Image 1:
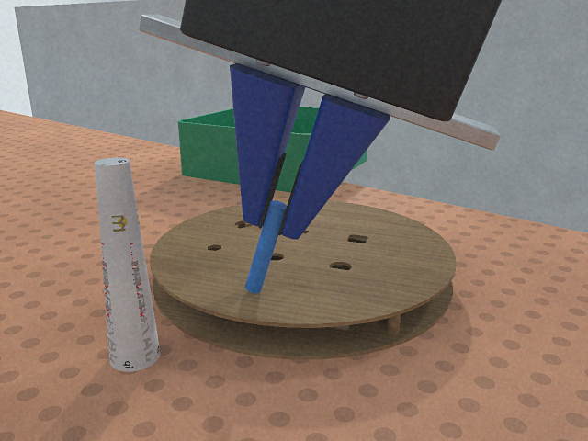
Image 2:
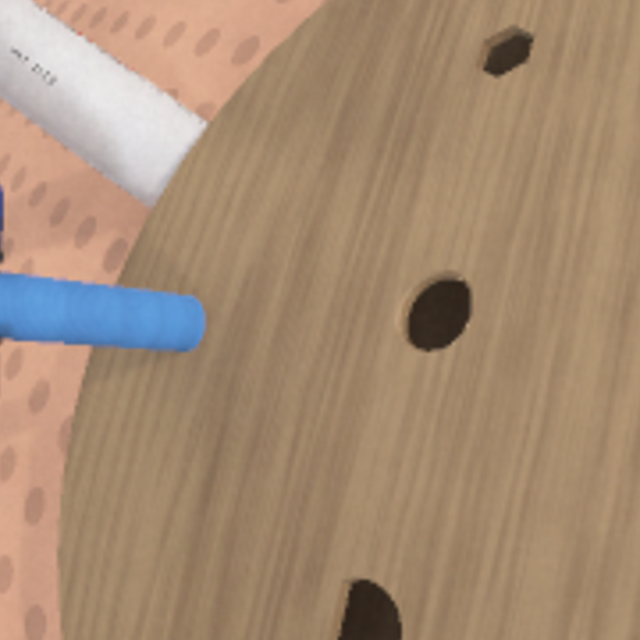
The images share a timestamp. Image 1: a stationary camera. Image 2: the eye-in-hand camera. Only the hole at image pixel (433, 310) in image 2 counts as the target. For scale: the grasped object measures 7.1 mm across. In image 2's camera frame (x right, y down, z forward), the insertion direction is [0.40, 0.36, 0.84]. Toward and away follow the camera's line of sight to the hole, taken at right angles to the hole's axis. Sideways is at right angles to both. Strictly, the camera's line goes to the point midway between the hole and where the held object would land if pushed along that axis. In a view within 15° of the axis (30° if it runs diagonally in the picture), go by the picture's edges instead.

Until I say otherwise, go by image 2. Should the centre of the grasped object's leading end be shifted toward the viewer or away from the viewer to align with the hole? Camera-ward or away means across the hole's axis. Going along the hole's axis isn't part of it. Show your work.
Image 2: leading end at (186,323), hole at (433,310)
Image 1: leading end at (253,288), hole at (275,256)
Let g be the gap along the axis, d the offset away from image 2's camera, and s the offset downward in image 2
s ≈ 15.4 mm
In image 2 it looks 24.6 mm out along the axis: 0.62 g + 0.78 d - 0.11 s = 24.6
In image 1 it looks -13.4 mm out along the axis: 0.91 g - 0.31 d - 0.27 s = -13.4
Solving: g = 1.0 mm, d = 32.9 mm
Final answer: toward

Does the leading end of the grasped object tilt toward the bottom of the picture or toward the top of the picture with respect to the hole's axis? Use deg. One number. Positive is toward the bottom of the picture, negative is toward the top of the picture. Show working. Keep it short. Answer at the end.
Leading end at (186,323)
20 mm back along its center line: (55,310)
If it were straight, that would be at (66,259)
The difference has a component of 48.5 px toward the bottom of the picture
At about 8.91 px/mm, that's 48.5 / 8.91 = 5.4 mm
Its tail end leans asin(5.4 / 20) = 16° that way, so its leading end points toward the top of the picture
Final answer: -16
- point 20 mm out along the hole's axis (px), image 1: (274,218)
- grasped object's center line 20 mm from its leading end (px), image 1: (265,248)
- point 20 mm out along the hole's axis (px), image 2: (315,223)
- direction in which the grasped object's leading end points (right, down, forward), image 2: [0.43, 0.07, 0.90]
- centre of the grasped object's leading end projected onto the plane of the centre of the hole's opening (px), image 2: (193,326)
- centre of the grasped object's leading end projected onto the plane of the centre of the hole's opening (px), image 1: (253,290)
